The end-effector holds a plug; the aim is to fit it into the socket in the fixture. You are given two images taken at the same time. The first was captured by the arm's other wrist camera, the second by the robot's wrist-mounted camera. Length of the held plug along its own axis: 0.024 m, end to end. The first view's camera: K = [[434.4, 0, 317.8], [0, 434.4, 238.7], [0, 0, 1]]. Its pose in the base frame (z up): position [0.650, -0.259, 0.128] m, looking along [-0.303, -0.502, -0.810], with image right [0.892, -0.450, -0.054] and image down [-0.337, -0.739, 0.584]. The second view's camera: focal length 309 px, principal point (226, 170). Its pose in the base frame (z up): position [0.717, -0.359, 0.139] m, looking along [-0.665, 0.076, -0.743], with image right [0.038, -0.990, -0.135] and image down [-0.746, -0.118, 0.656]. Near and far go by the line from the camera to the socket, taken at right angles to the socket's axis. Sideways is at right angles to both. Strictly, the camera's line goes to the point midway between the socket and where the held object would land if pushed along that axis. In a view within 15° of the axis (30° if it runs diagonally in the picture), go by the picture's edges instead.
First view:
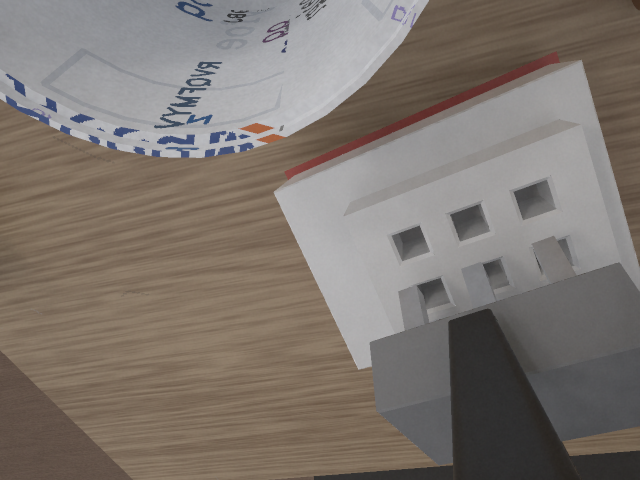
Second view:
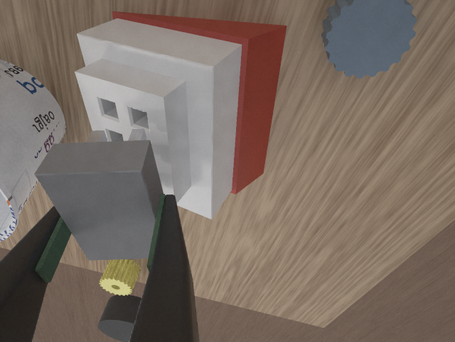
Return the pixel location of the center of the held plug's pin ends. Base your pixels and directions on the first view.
(483, 289)
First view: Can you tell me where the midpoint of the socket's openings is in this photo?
(480, 251)
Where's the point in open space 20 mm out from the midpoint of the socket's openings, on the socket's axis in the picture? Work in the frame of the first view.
(501, 297)
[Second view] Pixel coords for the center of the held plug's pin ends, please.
(129, 164)
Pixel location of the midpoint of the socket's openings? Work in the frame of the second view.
(129, 145)
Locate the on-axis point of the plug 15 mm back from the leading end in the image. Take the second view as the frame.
(118, 198)
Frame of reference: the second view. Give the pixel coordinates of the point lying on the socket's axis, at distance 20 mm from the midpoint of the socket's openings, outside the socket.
(86, 180)
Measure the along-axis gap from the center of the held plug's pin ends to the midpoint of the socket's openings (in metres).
0.0064 m
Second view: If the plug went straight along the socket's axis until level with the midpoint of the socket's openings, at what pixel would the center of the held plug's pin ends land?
(141, 153)
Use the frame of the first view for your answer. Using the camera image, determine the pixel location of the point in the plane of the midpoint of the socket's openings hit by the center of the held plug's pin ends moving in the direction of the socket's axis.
(478, 275)
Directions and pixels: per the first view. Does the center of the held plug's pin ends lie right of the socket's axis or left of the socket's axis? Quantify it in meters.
Left, 0.0021 m
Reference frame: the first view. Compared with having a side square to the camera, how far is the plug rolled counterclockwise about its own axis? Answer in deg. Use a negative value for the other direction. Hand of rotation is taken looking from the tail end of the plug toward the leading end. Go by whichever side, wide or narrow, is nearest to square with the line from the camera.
+5
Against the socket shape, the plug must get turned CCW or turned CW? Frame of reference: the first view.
CW
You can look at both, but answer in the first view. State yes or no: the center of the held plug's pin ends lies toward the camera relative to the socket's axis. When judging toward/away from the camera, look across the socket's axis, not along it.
No
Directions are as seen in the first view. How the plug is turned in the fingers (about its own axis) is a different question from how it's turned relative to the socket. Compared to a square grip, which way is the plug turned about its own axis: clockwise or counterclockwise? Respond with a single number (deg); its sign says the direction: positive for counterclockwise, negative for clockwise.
0
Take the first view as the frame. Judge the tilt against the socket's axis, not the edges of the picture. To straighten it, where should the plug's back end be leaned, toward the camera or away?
It should be leaned toward the camera.
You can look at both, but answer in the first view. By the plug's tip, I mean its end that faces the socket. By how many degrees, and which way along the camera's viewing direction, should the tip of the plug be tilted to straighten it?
27° away from the camera
